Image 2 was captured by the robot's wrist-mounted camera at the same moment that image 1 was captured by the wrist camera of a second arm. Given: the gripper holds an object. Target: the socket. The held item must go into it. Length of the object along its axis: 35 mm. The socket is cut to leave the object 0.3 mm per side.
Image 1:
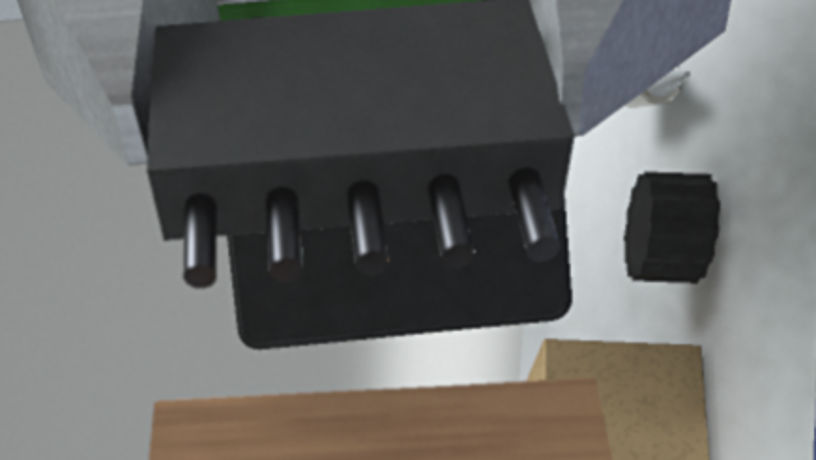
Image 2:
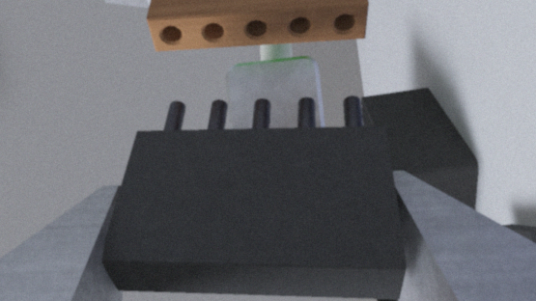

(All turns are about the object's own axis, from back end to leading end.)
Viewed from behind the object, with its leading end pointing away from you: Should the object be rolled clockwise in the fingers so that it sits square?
yes
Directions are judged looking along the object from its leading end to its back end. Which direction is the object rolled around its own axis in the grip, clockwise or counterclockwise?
clockwise
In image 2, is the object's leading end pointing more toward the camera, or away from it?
away
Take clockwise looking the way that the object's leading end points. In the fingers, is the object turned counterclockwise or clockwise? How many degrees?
4 deg counterclockwise
